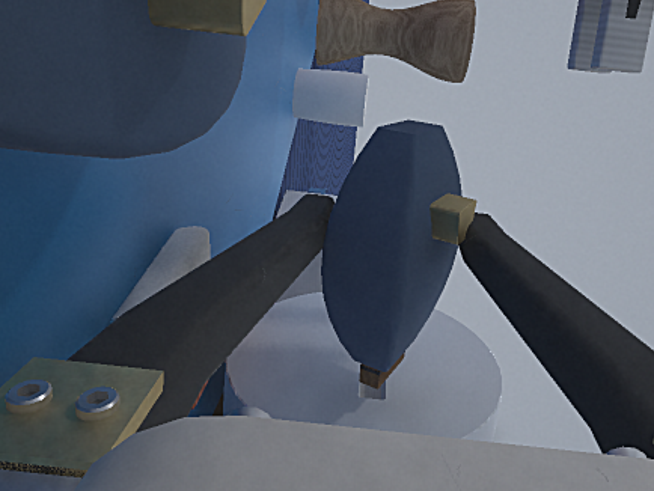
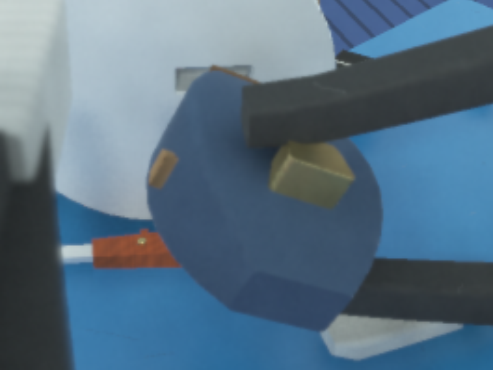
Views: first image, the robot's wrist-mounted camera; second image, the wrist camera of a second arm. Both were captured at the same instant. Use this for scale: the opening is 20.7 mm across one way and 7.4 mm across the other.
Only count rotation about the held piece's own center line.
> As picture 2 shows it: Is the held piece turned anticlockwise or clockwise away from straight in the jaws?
Clockwise
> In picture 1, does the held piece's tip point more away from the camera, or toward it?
Away
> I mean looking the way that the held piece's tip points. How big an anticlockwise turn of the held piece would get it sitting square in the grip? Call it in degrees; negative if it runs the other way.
25
